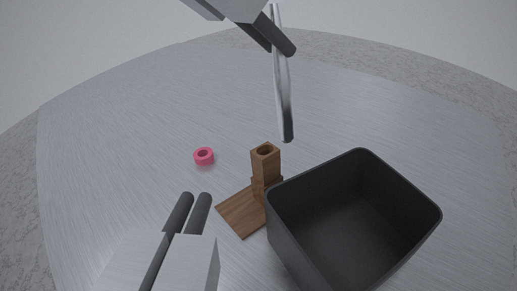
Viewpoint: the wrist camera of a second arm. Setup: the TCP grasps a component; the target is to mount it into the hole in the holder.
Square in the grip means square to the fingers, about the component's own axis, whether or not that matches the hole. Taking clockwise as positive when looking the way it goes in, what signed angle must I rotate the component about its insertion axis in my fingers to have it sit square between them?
-21°

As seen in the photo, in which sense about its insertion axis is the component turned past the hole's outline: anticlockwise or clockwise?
clockwise

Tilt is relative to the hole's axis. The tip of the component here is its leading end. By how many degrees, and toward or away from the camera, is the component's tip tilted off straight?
4 degrees, toward the camera.

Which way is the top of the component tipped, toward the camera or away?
away

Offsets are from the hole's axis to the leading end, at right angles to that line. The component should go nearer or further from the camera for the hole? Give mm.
Further, 10.6 mm.

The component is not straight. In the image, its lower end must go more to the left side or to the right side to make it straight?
left

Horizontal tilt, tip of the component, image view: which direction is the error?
Right

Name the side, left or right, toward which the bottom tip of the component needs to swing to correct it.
left

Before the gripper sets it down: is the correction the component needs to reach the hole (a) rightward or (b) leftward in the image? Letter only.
b

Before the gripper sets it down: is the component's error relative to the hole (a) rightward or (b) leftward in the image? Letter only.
a
